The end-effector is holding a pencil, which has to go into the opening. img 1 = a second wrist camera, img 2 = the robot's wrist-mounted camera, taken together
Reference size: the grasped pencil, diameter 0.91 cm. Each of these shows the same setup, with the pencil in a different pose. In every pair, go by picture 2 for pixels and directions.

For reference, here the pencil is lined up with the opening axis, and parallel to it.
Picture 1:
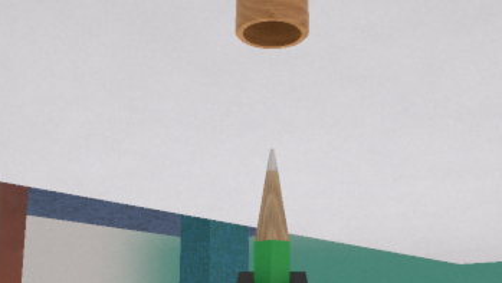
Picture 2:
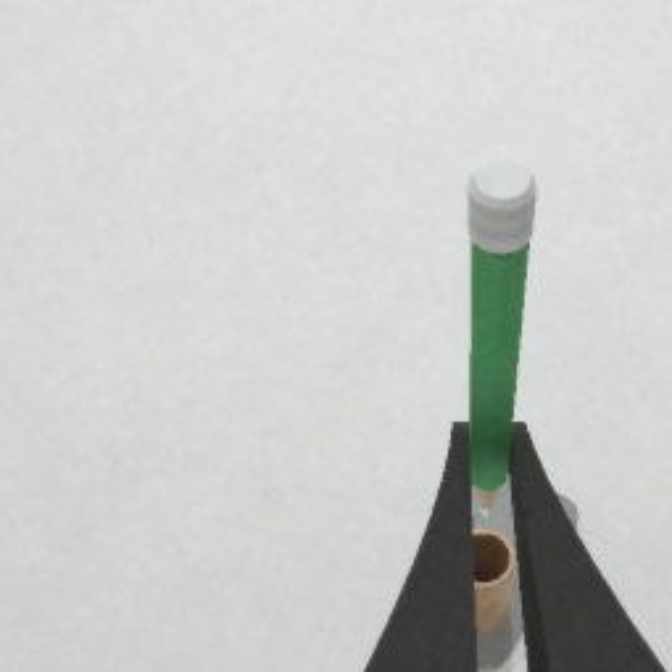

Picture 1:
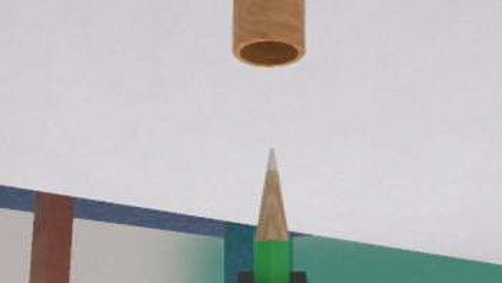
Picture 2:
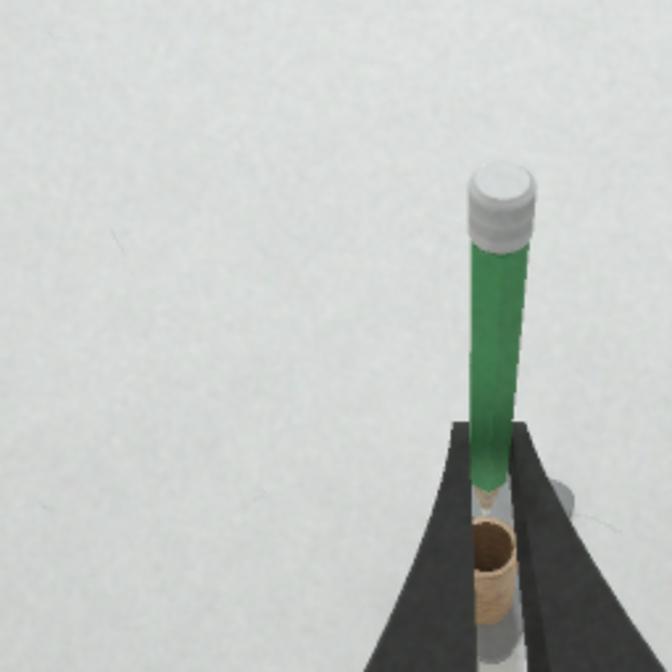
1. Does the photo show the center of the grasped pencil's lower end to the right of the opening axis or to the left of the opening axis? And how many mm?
Left, 0.6 mm
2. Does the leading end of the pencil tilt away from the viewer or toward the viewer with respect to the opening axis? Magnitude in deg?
0.0 degrees
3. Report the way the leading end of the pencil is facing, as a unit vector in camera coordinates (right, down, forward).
[-0.02, 0.56, 0.83]

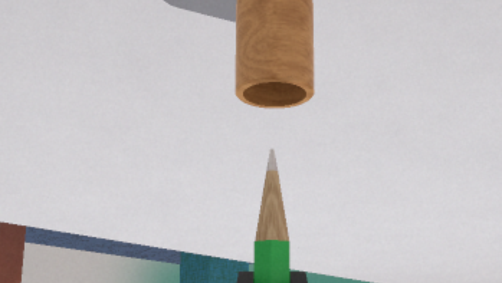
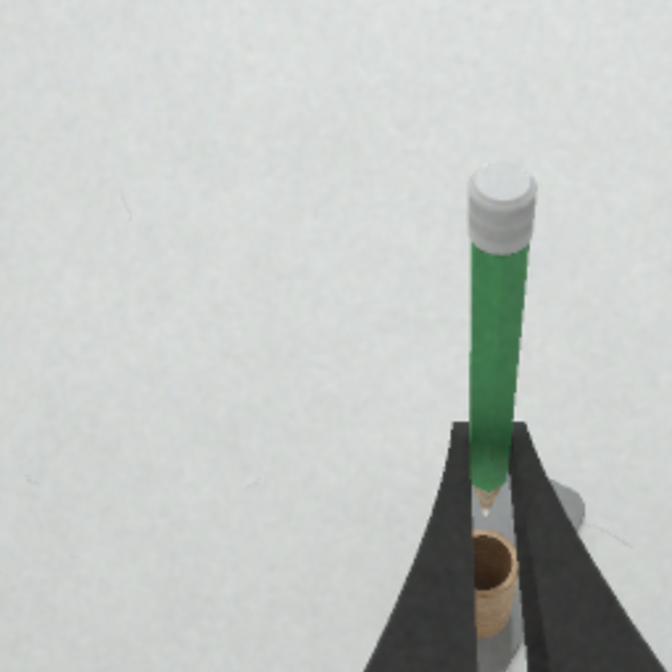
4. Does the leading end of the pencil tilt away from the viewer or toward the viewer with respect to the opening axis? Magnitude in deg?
Toward, 2.1 degrees
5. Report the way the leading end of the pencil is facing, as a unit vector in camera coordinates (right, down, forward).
[-0.02, 0.56, 0.83]
